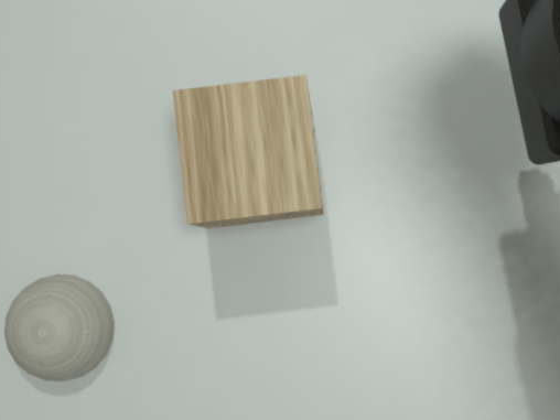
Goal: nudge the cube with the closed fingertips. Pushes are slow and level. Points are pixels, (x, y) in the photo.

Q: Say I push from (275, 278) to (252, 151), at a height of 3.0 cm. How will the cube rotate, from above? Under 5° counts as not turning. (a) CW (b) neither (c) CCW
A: b
